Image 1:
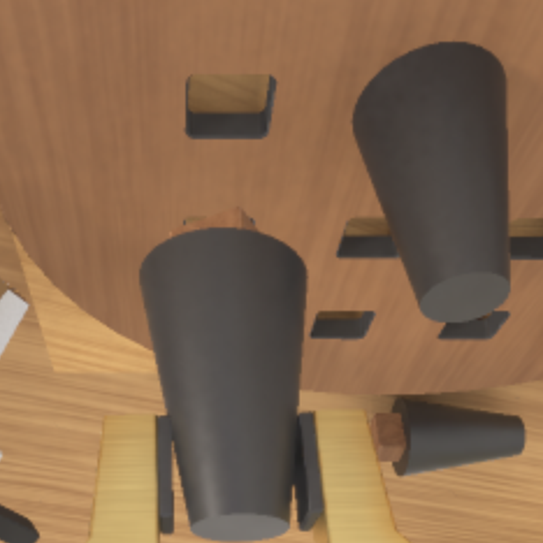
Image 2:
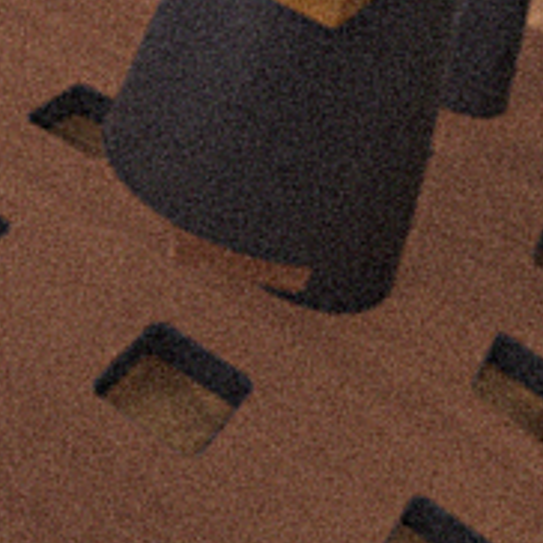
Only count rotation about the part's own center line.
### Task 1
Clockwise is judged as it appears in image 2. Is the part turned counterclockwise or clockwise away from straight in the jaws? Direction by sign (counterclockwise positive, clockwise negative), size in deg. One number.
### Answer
28
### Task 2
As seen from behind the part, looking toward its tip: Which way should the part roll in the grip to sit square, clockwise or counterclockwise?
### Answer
clockwise
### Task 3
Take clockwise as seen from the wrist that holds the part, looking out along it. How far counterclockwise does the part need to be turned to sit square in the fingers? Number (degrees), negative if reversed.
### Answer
-28
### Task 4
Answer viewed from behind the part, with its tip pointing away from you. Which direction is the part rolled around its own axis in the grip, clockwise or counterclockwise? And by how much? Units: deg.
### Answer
counterclockwise, 28°
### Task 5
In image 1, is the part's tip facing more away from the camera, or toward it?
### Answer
away
